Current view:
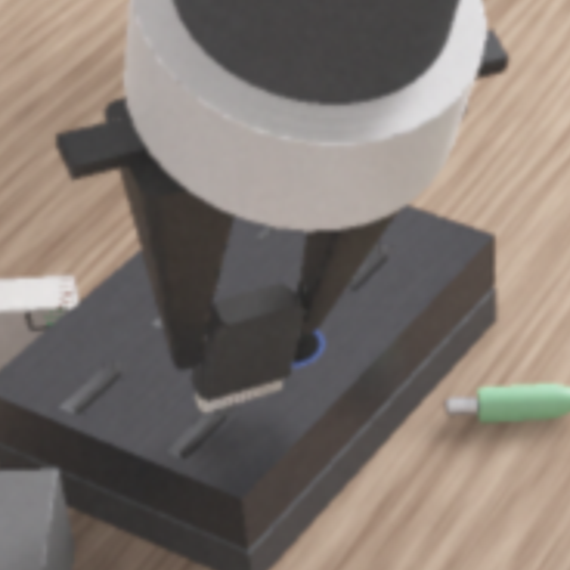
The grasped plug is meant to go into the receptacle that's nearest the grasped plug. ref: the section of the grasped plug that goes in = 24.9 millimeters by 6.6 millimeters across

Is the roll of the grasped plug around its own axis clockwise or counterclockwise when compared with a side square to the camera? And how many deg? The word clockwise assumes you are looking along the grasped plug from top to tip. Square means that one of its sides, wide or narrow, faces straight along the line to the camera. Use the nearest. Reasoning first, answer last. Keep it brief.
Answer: Across its tip, its midline runs from (198, 404) to (277, 380)
Square to the camera, that would run from (195, 383) to (280, 400)
So it's rolled about 33° counterclockwise
=> counterclockwise, 33°
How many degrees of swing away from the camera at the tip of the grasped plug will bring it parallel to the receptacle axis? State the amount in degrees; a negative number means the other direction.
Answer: -20
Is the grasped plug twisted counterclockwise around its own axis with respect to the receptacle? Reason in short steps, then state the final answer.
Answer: Across its tip, its midline runs from (198, 404) to (277, 380)
Matched to the receptacle, that would run from (213, 420) to (262, 363)
So it's rolled about 32° clockwise
=> no
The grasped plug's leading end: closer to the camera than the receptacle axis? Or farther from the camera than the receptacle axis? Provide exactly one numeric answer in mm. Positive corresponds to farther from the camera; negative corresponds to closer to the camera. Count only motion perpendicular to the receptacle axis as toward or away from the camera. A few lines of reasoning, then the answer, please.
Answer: Tip at (238, 392), receptacle at (202, 430)
Gap along the axis ≈ 8.1 mm
Pushed straight in, it lands at (240, 413)
Its miss has a component of 12.5 px farther from the camera
Scale that way ≈ 2.26 px/mm
Offset = 12.5 / 2.26 = 5.5 mm
=> 5.5
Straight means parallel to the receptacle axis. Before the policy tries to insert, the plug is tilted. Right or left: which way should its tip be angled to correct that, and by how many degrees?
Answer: Right, 9 degrees
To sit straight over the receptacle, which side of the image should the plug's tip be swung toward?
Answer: Right
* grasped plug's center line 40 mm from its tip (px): (252, 315)
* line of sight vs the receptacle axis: 49°
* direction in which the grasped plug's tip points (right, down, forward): [-0.22, 0.41, 0.89]
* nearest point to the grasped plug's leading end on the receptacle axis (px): (199, 409)
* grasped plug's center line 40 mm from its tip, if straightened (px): (223, 280)
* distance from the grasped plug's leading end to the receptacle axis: 13.0 mm
